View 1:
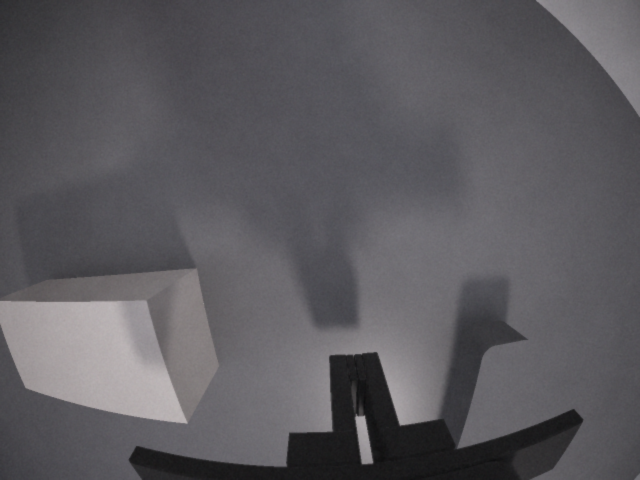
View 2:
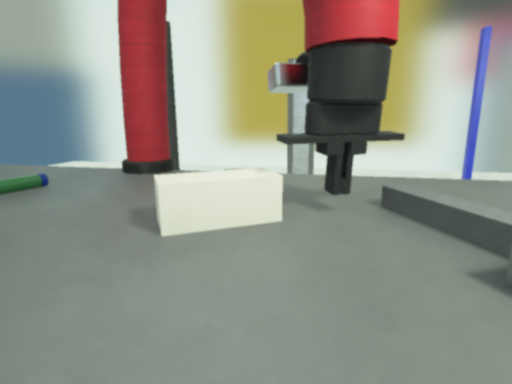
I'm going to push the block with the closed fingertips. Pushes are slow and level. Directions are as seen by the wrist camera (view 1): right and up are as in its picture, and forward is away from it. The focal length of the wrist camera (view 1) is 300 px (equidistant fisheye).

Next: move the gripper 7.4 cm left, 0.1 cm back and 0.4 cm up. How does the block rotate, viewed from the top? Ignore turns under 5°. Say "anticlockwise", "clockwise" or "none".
none

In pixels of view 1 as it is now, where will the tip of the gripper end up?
[163, 354]

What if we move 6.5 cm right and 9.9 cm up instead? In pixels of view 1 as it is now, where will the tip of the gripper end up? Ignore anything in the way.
[503, 119]

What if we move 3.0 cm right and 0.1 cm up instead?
[429, 366]

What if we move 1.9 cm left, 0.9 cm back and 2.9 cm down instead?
[300, 448]
